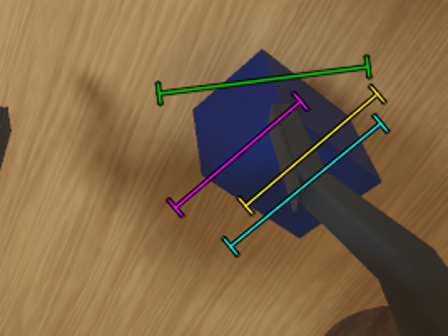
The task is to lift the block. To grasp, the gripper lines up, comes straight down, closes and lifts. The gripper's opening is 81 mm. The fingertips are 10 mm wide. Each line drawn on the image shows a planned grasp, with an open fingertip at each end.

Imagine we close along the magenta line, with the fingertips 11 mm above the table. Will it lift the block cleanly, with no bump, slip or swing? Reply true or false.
false
